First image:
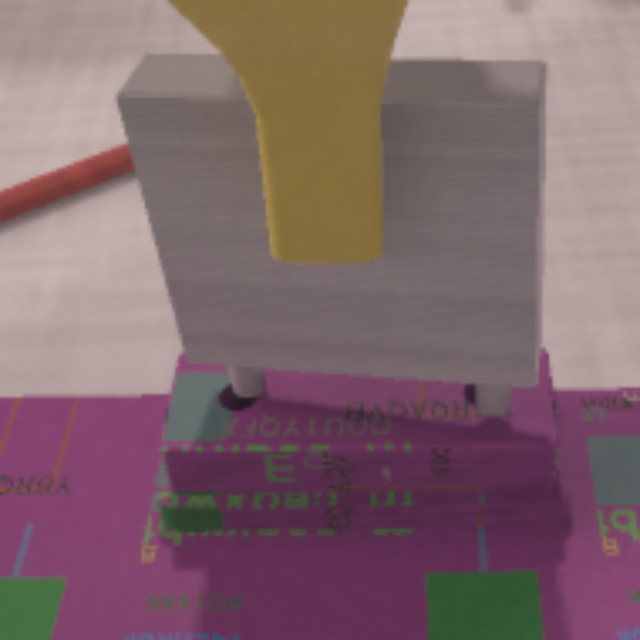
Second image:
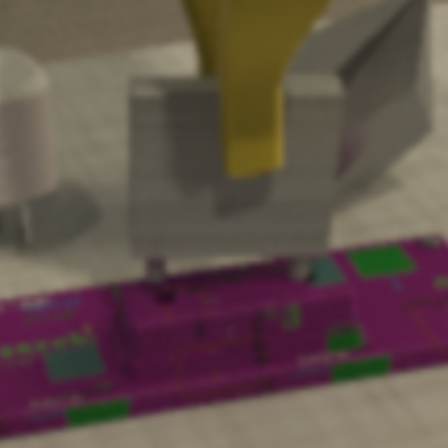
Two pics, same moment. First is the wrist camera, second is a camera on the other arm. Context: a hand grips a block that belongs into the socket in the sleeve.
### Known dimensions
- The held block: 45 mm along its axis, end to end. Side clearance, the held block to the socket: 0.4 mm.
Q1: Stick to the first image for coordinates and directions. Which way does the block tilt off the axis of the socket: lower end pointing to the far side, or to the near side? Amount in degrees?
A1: 1° to the near side

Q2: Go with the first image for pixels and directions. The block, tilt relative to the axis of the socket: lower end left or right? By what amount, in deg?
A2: 3° right

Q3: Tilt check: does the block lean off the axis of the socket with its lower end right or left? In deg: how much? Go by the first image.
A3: 3° right

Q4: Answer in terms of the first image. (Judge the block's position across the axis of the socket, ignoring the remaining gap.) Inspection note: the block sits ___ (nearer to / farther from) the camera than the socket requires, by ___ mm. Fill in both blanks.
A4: Nearer to, 2.0 mm

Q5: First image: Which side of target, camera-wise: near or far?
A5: Near.

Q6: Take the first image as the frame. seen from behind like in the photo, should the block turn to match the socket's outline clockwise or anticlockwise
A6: anticlockwise

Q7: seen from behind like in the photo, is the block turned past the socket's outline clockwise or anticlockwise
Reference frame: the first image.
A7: clockwise

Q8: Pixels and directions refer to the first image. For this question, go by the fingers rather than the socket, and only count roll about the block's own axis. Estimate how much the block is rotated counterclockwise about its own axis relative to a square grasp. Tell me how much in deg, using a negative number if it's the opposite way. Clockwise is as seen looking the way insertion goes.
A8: -10
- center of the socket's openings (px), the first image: [360, 394]
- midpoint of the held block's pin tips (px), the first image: [369, 397]
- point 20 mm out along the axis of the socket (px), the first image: [352, 273]
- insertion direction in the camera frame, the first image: [0.02, 0.73, 0.68]
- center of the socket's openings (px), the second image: [234, 287]
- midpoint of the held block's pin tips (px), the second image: [226, 279]
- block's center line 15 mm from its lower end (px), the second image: [229, 217]
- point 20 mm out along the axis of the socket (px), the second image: [233, 205]
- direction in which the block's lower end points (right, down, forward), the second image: [-0.01, 0.83, 0.56]
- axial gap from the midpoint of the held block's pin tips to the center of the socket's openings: 1.3 mm
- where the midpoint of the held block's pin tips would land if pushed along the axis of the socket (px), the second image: [226, 284]
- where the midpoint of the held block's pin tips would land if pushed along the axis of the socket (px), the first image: [370, 405]

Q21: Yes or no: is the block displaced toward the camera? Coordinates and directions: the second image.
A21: No

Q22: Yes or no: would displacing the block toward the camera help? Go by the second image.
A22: Yes
